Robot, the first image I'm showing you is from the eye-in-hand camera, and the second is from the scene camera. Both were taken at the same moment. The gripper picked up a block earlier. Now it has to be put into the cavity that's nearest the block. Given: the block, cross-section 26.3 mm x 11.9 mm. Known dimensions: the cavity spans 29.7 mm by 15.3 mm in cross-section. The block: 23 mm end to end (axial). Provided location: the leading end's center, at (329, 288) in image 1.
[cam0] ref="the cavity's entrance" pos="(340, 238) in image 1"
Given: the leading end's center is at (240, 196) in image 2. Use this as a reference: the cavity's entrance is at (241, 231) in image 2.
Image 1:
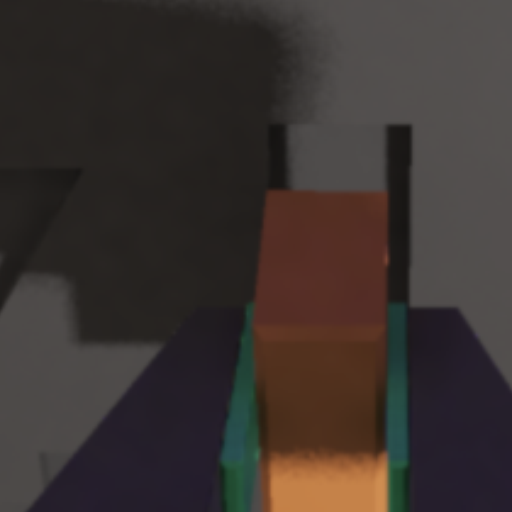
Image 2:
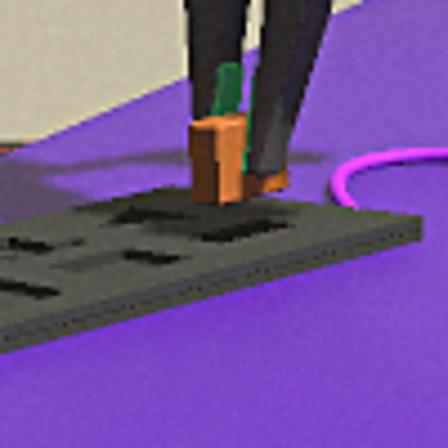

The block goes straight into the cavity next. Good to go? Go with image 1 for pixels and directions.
Yes. It's lined up and straight, so guide it straight in.
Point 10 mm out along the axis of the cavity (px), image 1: (337, 296)
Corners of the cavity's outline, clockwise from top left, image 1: (264, 123), (411, 124), (409, 343), (274, 343)
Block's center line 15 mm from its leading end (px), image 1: (324, 386)
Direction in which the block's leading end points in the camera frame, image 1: [-0.01, -0.55, 0.83]
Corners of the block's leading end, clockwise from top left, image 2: (196, 202), (259, 187), (283, 190), (220, 205)
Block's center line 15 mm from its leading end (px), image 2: (237, 143)
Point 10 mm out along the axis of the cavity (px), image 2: (240, 196)
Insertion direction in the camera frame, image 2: [0.10, 0.94, 0.33]
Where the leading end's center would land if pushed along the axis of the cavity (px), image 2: (241, 230)
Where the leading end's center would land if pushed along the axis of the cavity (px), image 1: (332, 233)
